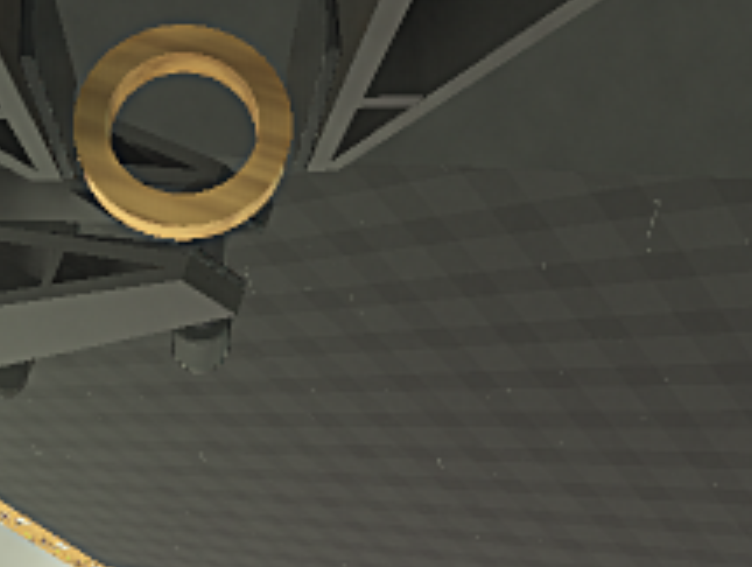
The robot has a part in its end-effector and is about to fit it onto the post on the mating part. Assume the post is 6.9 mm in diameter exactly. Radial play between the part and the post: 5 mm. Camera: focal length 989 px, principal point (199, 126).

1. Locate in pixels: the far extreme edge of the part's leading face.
(183, 45)

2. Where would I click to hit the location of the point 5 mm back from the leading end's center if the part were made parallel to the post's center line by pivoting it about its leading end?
(182, 121)

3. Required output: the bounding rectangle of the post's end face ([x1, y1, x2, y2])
[176, 179, 231, 232]

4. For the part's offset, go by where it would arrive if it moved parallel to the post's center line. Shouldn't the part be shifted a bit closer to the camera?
Yes

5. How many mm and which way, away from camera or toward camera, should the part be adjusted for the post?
4.6 mm toward the camera.

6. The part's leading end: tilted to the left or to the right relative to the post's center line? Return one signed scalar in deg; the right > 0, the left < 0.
0.0

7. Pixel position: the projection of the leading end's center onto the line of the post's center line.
(204, 176)

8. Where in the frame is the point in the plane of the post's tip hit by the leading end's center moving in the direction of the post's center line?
(184, 171)

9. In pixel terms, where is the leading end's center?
(183, 138)

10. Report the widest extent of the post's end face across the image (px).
56 px

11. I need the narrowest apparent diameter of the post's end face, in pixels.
53 px

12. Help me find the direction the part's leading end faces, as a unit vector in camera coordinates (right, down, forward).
[0.00, 0.38, 0.92]

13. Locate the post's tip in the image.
(203, 206)
